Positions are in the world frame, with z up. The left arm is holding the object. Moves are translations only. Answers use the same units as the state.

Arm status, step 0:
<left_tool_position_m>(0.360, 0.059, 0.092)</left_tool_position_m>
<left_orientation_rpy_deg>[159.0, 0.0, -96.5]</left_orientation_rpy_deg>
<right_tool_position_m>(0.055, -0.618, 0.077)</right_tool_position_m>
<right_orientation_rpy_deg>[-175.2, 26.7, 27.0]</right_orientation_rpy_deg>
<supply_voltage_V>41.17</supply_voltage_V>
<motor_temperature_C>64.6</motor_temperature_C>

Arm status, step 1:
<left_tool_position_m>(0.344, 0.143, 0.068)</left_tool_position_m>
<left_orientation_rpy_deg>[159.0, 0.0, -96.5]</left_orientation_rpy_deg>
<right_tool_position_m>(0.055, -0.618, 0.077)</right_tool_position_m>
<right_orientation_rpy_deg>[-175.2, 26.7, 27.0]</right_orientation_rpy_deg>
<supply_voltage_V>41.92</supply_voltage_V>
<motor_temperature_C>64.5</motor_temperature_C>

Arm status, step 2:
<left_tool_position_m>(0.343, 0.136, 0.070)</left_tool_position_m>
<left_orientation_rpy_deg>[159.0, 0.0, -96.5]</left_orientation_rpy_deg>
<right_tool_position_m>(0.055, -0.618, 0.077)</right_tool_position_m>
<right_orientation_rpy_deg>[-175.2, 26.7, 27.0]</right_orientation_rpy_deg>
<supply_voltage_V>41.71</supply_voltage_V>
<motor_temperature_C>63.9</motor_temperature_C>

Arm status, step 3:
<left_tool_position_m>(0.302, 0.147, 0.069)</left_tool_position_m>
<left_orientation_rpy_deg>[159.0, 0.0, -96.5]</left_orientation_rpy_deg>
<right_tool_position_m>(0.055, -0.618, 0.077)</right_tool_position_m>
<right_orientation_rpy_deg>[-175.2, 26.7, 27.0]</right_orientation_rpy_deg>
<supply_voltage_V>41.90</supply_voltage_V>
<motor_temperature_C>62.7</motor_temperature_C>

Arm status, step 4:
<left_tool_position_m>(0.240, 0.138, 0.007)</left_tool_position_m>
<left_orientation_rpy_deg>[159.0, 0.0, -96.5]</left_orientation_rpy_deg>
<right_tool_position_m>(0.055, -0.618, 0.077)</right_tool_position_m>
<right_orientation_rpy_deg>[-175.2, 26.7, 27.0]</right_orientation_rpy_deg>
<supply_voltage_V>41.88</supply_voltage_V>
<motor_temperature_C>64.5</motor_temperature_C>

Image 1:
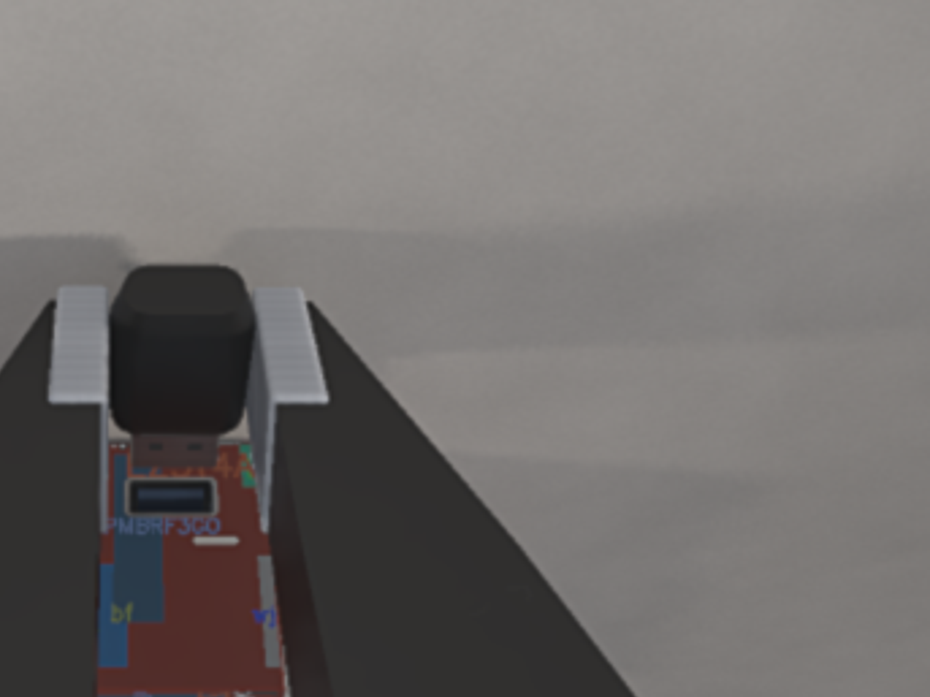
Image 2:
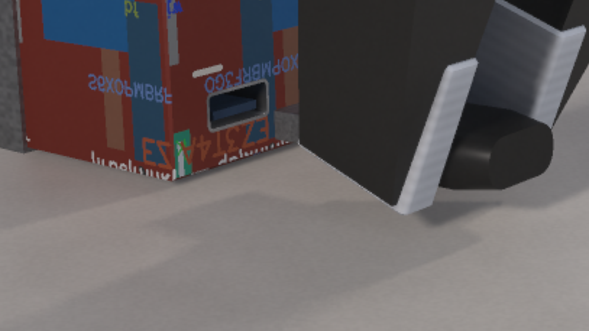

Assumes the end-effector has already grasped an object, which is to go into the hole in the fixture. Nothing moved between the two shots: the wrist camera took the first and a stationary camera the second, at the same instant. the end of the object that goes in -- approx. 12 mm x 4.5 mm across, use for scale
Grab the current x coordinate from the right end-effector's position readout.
0.055 m

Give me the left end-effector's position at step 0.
(0.360, 0.059, 0.092)
